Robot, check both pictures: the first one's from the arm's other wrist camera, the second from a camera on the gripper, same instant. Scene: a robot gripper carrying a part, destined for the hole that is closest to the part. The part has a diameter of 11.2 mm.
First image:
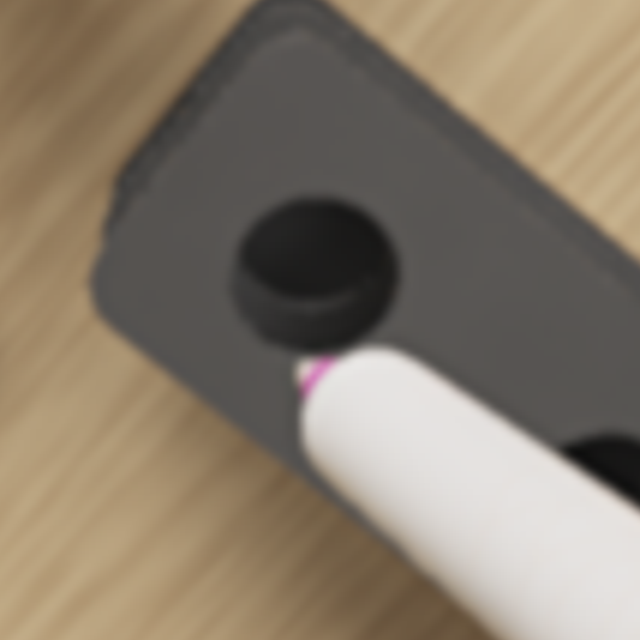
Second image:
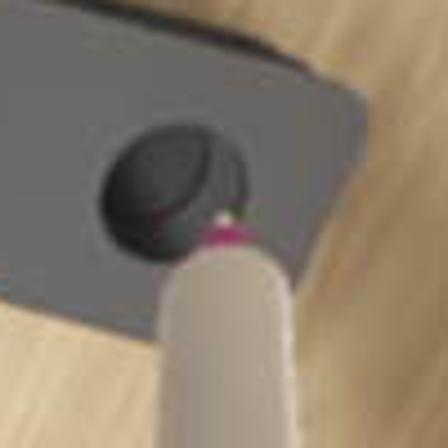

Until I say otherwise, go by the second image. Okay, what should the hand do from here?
Tilt the part's rear end 11° to the right and 10° toward the top of the picture, pivoting on its leading end. Shift the part 2.4 mm toward the bottom of the picture. Then guide it straight in.
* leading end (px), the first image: x=307, y=371
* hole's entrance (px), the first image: x=316, y=280
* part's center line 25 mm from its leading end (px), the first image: x=394, y=440
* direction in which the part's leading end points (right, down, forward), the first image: [-0.21, -0.27, 0.94]
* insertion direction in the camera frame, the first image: [0.03, -0.36, 0.93]
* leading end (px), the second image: x=223, y=219
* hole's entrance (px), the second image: x=172, y=195
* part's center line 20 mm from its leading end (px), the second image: x=223, y=303
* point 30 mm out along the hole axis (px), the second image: x=234, y=261
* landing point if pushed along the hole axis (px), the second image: x=178, y=174
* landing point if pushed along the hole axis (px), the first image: x=302, y=301
